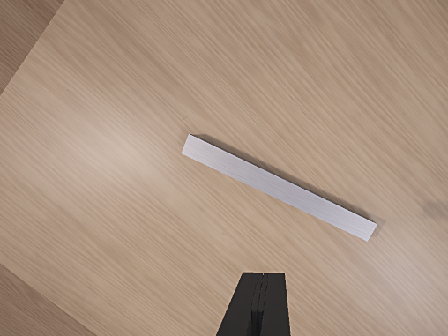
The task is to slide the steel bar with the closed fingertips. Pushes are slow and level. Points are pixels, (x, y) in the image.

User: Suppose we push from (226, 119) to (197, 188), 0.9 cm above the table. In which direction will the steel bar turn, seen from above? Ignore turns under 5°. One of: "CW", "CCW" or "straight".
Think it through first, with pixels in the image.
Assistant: In the image, it goes mostly down.
The center of mass is at (281, 188).
The push's line passes left of the center of mass.
Pushing down, left of the center of mass, turns it counterclockwise.
Answer: CCW
